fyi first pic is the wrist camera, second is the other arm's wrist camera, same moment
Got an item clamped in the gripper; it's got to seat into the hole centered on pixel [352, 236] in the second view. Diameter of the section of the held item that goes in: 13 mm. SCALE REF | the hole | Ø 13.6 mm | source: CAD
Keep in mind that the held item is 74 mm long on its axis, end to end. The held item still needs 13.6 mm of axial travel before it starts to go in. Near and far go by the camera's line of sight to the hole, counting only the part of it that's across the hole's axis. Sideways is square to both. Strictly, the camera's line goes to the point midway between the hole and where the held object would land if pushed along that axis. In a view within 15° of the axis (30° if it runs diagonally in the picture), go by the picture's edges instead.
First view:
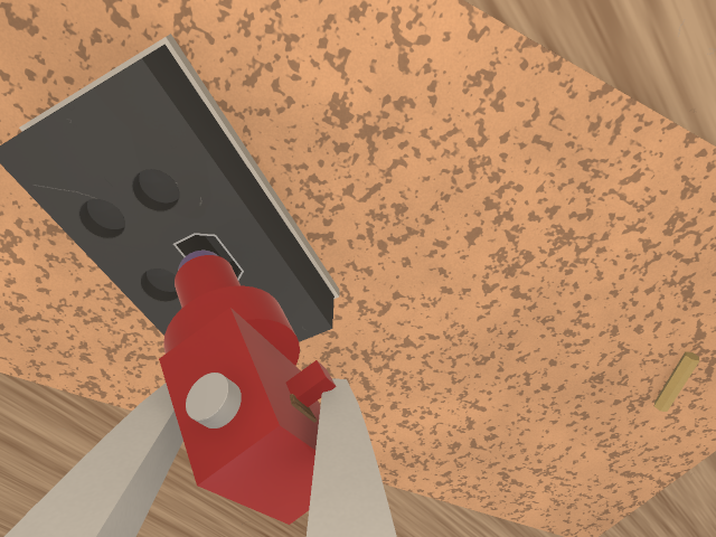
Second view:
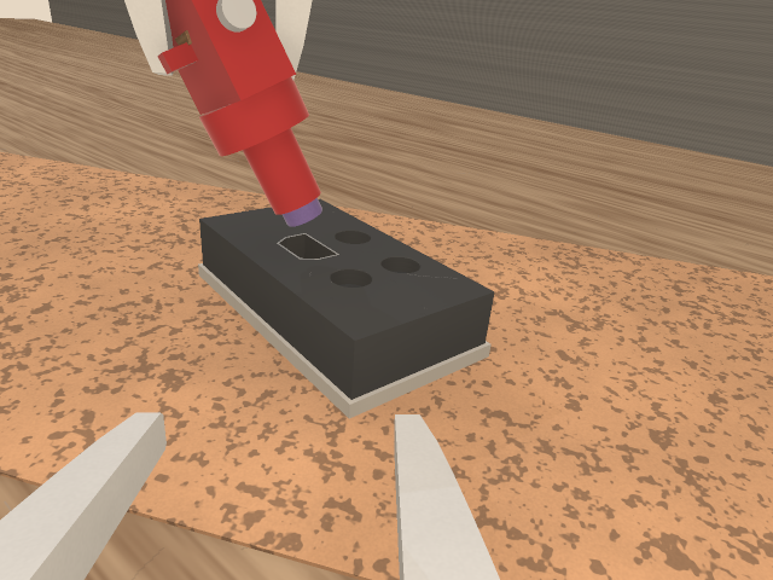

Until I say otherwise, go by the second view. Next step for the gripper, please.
Swing the item's tail end 26 deg to the right and 3 deg toward the viewer, pivoting on its leading end. Move the item 17.0 mm to the right and 18.7 mm away from the viewer. Then slide it straight in.
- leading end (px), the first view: [200, 267]
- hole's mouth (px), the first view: [161, 285]
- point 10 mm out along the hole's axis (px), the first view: [151, 303]
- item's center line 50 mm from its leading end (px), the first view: [249, 392]
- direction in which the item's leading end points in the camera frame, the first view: [-0.44, -0.58, 0.69]
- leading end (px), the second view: [305, 217]
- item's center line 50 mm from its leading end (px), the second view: [232, 69]
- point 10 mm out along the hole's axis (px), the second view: [354, 211]
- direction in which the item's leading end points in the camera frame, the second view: [0.37, 0.83, 0.42]
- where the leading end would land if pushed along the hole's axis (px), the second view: [305, 255]
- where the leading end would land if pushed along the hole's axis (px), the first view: [210, 243]
